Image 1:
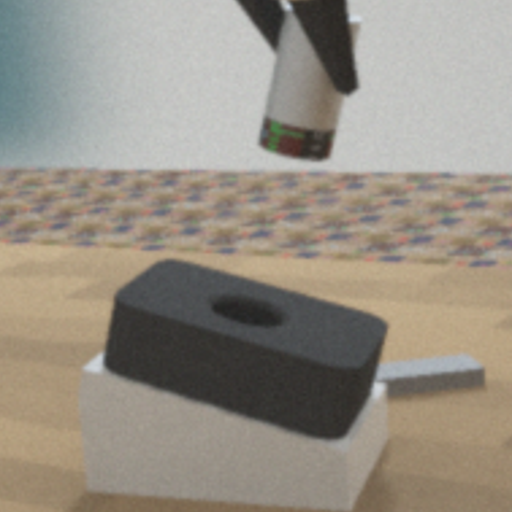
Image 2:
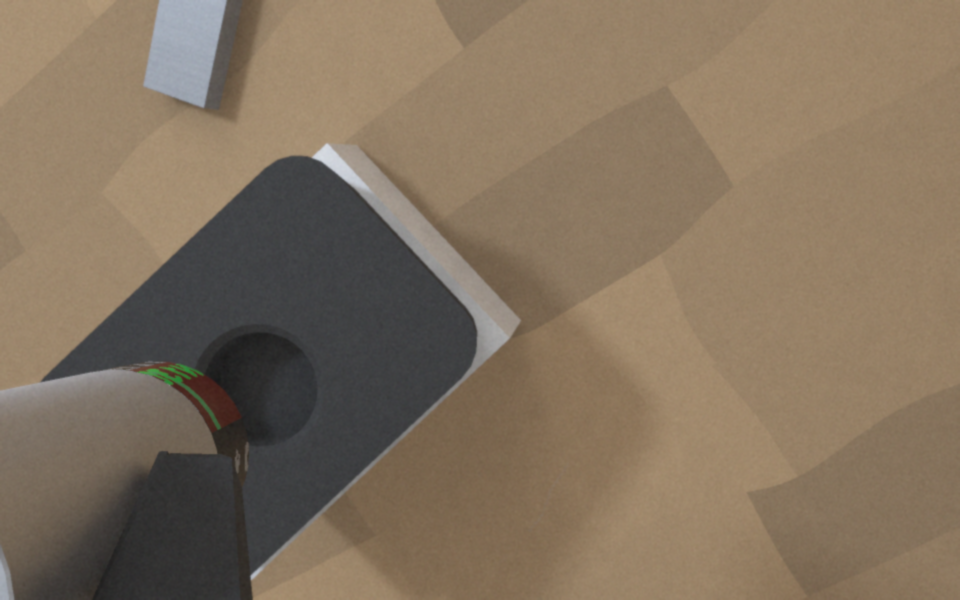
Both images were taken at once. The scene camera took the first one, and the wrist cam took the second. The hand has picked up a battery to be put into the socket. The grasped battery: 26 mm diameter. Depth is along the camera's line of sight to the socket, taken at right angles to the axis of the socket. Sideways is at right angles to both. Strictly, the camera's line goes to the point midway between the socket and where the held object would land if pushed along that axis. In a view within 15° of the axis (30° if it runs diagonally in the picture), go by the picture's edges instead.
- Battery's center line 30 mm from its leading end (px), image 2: [16, 521]
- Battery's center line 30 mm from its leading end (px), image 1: [311, 68]
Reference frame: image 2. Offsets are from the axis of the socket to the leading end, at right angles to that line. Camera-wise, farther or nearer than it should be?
Nearer
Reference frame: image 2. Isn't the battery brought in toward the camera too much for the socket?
Yes
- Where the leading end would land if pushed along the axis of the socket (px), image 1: [257, 317]
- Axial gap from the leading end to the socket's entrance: 64.4 mm
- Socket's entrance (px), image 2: [257, 390]
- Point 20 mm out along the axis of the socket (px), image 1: [258, 260]
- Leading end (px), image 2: [158, 452]
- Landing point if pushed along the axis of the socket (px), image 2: [285, 389]
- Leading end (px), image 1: [293, 151]
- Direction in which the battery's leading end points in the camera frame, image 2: [0.00, -0.02, 1.00]
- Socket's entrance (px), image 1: [247, 310]
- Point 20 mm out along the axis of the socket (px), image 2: [226, 404]
